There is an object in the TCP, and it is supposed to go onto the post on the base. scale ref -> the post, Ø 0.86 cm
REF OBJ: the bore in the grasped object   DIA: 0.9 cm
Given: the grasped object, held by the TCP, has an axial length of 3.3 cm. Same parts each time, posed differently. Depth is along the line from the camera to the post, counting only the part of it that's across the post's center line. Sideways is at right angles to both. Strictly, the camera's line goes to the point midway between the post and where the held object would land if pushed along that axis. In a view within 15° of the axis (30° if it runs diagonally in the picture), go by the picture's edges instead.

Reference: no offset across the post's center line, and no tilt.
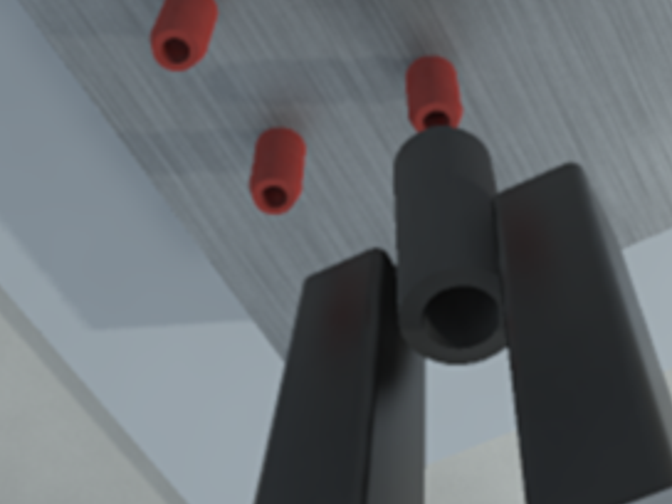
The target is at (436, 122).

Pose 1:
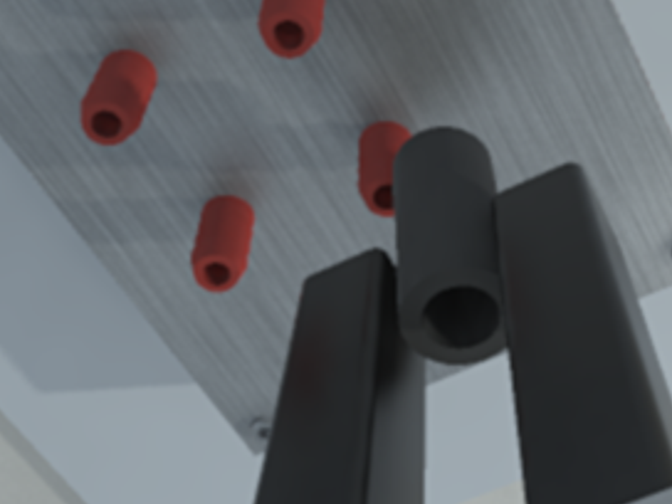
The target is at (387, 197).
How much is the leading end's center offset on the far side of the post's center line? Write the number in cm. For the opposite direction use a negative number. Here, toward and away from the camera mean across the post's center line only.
-0.40

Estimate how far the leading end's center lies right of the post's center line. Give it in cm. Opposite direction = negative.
0.80

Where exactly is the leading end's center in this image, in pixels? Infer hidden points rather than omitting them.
(442, 168)

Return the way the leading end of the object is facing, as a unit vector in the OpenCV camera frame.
[-0.04, -0.47, 0.88]

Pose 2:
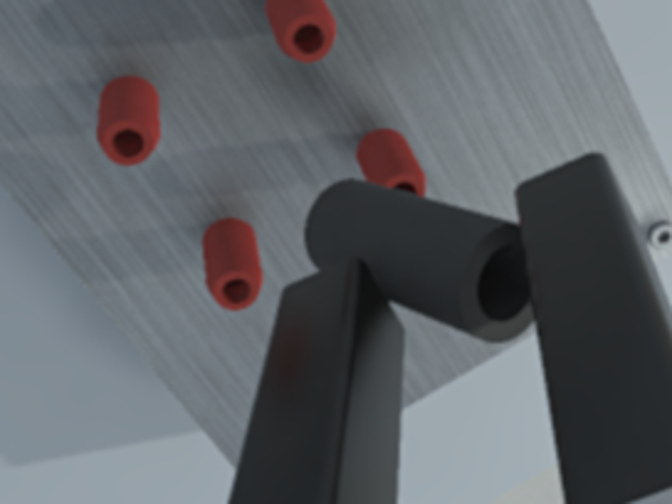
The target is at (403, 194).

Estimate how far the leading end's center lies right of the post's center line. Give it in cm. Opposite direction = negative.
-0.93

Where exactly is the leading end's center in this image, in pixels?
(345, 228)

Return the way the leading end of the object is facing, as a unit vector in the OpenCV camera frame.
[-0.61, -0.11, 0.79]

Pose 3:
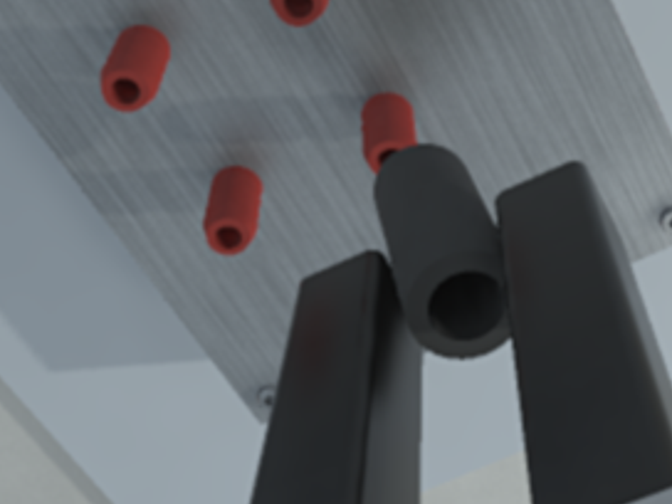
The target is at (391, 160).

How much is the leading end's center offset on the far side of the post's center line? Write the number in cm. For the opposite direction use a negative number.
-0.07

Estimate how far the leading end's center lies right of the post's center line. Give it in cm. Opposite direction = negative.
0.40

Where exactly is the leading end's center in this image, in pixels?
(422, 188)

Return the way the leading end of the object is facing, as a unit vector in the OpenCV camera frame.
[-0.14, -0.34, 0.93]

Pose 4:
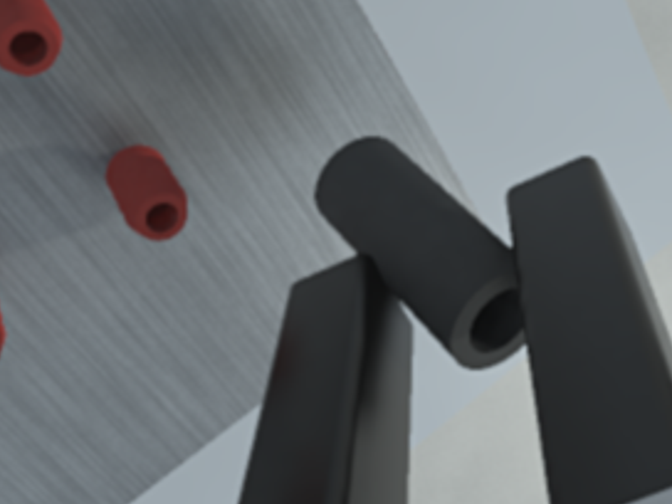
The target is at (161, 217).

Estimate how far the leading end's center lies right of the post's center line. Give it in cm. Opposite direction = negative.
2.33

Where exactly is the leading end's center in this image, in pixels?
(358, 180)

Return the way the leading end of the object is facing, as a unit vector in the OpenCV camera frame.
[-0.53, -0.45, 0.72]

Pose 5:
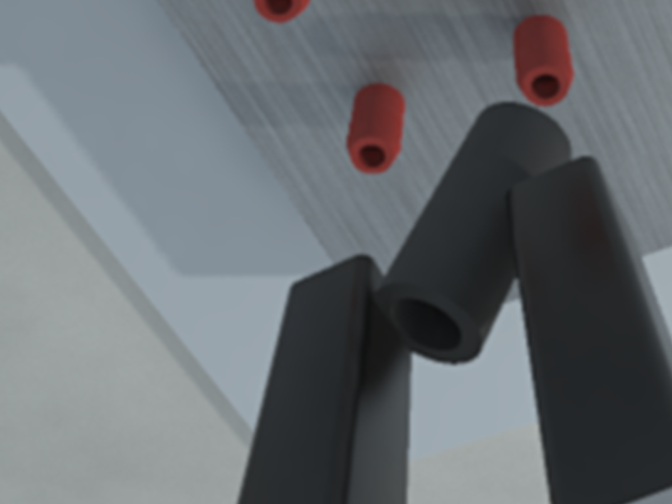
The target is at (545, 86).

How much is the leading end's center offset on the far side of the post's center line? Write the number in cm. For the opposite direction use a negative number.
0.14

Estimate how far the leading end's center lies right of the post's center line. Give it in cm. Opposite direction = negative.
-0.38

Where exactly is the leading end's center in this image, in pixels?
(523, 140)

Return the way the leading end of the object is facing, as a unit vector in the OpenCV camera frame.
[0.41, -0.63, 0.66]

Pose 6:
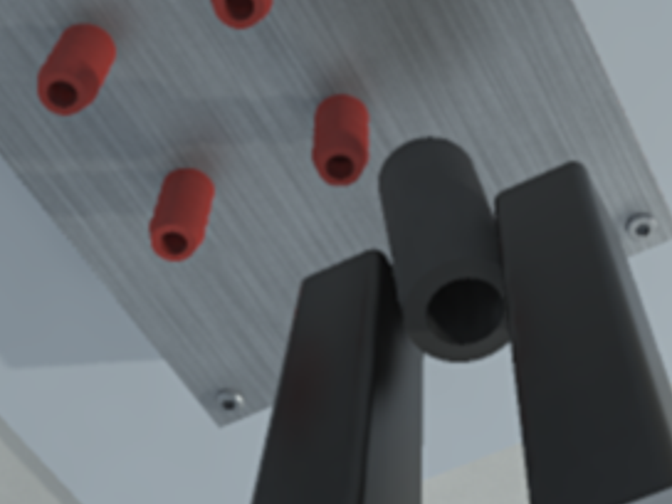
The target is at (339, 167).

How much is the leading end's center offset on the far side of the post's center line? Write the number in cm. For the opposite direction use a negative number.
-0.04

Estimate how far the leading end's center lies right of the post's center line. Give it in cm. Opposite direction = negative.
1.23

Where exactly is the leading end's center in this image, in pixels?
(426, 180)

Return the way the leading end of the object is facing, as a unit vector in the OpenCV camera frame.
[-0.11, -0.39, 0.91]
